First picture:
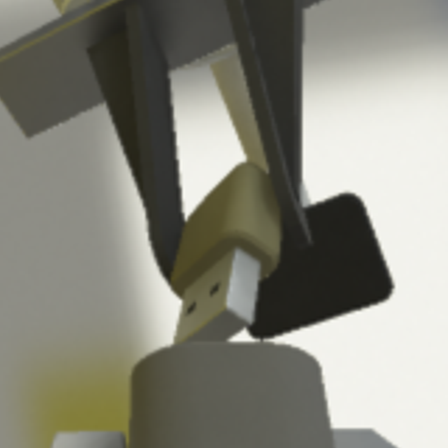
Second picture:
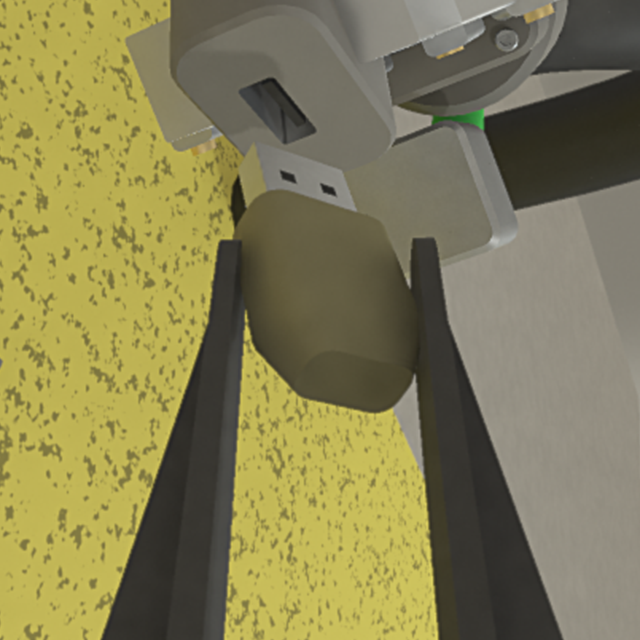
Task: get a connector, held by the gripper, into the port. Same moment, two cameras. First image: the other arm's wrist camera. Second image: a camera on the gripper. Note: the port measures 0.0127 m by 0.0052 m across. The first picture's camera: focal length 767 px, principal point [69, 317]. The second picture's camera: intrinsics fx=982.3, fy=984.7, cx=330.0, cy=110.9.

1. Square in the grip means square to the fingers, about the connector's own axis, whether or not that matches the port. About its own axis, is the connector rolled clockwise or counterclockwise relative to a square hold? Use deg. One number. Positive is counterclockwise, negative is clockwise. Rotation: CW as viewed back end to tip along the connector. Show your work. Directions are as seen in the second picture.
Across its tip, its midline runs from [245, 154] to [333, 183]
Square in the fingers, that would run from [240, 175] to [339, 162]
So it's rolled about 30° clockwise
=> -30
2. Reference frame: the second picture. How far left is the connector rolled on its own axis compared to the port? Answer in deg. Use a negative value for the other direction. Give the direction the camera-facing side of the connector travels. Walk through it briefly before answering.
Across its tip, its midline runs from [245, 154] to [333, 183]
Matched to the port, that would run from [264, 135] to [314, 201]
So it's rolled about 32° left
=> 32
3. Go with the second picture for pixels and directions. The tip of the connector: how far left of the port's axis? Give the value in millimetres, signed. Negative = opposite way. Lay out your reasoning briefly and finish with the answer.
Tip at [290, 169], port at [278, 112]
Gap along the axis ≈ 12.0 mm
Pushed straight in, it lands at [283, 94]
Its miss has a component of 6.7 px right
Scale that way ≈ 7.85 px/mm
Offset = 6.7 / 7.85 = 0.9 mm
=> -0.9
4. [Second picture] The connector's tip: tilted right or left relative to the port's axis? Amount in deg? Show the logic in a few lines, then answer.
Tip at [290, 169]
30 mm back along its center line: [346, 356]
If it were straight, that would be at [311, 410]
The difference has a component of 38.2 px right
At about 10.43 px/mm, that's 38.2 / 10.43 = 3.7 mm
Its back end leans asin(3.7 / 30) = 7° that way, so its tip points left
=> Left, 7 degrees
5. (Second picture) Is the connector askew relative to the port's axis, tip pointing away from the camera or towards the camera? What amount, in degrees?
Away, 15 degrees
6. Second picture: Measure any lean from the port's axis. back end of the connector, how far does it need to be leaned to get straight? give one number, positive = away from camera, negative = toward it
+15°
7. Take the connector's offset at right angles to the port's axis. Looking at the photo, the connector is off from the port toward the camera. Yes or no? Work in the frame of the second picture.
Yes
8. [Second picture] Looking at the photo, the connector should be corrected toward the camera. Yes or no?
No
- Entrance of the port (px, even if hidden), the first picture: [202, 410]
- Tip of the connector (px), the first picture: [210, 337]
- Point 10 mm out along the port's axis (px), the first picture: [196, 340]
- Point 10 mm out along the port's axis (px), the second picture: [283, 173]
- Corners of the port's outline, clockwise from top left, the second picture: [236, 90], [272, 75], [318, 132], [284, 145]
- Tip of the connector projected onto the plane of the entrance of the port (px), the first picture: [217, 419]
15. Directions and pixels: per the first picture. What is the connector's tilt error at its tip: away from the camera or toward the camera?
The tip is off by 13° toward the camera.
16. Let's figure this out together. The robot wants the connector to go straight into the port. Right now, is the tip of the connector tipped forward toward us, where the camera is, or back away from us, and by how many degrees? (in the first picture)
Forward toward us, 13 degrees.
